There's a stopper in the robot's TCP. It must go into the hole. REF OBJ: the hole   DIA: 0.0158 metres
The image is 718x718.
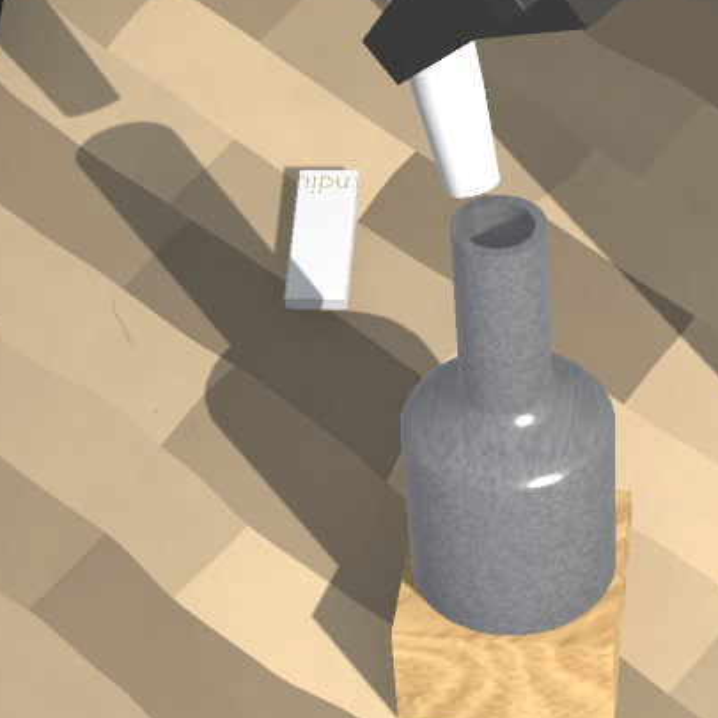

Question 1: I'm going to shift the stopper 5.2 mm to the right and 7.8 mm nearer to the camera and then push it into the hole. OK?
Not yet. Tilt the stopper's rear end 10.3 deg to the right and 13.7 deg nearer to the camera, pivoting on its tip. Then make that move, and slide it straight in.

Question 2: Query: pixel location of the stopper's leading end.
(472, 184)

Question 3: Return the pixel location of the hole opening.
(498, 225)

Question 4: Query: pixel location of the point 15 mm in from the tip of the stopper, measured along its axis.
(456, 121)

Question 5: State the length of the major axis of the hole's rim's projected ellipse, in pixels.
73

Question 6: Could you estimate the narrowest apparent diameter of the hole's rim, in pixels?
46

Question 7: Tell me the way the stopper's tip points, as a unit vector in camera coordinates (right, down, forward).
[0.21, 0.83, 0.51]

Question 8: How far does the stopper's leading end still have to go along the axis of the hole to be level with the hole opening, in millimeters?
5.3 mm

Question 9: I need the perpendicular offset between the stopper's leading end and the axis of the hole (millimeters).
9.4
